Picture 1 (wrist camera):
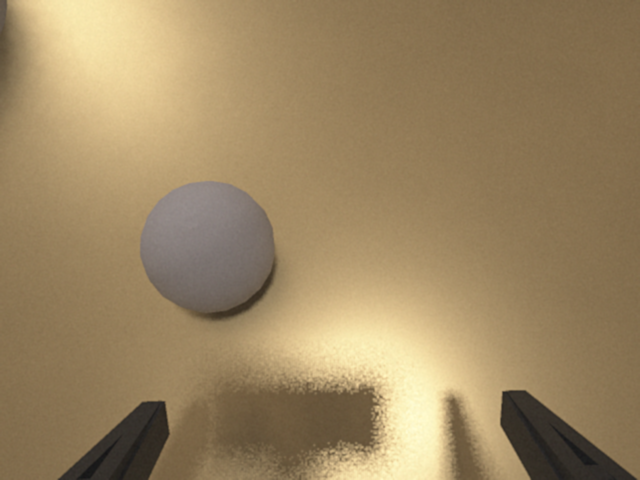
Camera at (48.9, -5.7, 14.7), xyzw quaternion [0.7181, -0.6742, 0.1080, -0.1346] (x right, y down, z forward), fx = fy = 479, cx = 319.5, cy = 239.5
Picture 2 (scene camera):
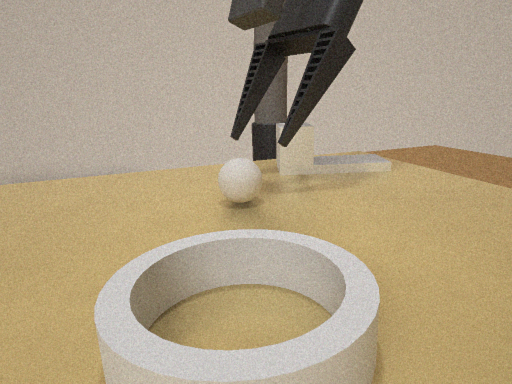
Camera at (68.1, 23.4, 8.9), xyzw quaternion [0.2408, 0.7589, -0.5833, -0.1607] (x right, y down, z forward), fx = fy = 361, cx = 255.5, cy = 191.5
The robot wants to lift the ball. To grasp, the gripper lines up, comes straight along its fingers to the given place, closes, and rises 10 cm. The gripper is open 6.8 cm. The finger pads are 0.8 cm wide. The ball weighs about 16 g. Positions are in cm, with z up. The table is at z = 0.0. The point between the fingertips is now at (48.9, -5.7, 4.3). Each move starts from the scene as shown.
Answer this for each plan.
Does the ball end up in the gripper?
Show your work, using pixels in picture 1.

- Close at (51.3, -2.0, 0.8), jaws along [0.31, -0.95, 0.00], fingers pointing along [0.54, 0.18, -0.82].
Open fingertips: (97, 347) and (325, 289)
Their height above the table: 0.8 cm
Way in: clear.
The fingers overlap it by 0.6 cm from their tips.
They only catch its edge, so the first finger pushes it aside.
Answer: No.

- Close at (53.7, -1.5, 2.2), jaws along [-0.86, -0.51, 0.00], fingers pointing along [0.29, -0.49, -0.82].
Open fingertips: (153, 130) and (241, 328)
Their height above the table: 2.2 cm
Way in: clear.
The fingers overlap it by 1.6 cm from their tips.
Width at the pads: 3.5 cm
Once gripped, the pads press on it about 15° from head-on.
Weight: about 16 g
Center of mass: (209, 246)
The pads can hold that.
Answer: Yes.
